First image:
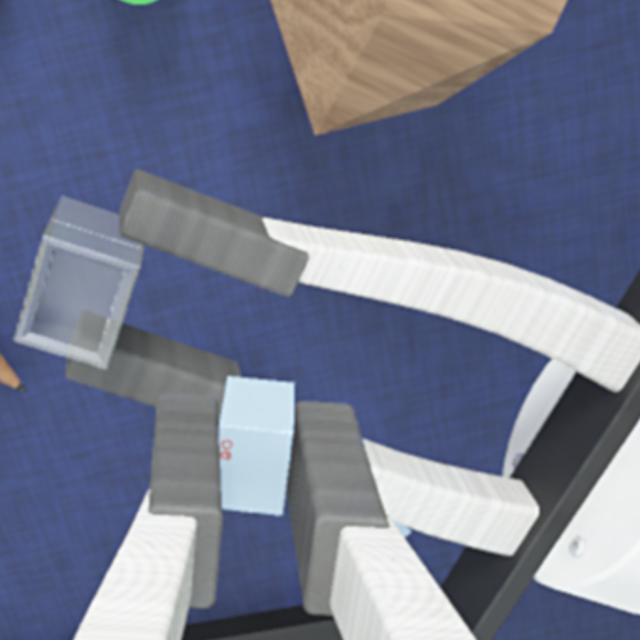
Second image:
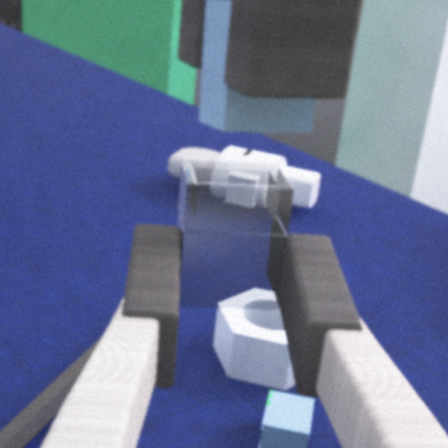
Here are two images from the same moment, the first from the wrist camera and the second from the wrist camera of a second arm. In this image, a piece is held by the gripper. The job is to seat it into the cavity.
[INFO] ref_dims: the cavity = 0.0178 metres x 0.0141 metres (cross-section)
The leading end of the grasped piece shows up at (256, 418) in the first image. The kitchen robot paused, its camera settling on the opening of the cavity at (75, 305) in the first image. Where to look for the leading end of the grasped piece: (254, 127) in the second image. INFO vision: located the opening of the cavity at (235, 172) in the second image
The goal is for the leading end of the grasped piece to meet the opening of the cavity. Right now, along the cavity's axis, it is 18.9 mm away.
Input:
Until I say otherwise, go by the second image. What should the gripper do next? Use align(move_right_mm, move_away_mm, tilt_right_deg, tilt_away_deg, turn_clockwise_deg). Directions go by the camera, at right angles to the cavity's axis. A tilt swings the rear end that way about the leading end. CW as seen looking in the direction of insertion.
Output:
align(-2.8, 37.5, 1, -5, 15)
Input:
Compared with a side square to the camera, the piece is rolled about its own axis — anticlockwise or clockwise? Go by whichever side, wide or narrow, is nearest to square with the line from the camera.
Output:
anticlockwise
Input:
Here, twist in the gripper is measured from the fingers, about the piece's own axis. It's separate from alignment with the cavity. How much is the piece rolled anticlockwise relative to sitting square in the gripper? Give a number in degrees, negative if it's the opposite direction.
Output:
0
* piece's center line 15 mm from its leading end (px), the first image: (253, 456)
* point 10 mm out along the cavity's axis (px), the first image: (69, 324)
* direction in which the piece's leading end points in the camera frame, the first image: [0.10, -0.42, 0.90]
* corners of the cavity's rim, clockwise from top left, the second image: (193, 162), (269, 165), (280, 183), (198, 180)
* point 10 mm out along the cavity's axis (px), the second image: (239, 128)
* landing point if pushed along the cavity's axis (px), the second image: (243, 231)
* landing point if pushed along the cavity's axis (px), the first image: (252, 375)
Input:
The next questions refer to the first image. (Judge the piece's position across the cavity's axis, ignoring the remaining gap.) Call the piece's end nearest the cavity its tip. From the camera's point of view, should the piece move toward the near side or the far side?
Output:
Toward the near side.
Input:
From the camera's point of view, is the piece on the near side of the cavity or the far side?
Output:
The far side.
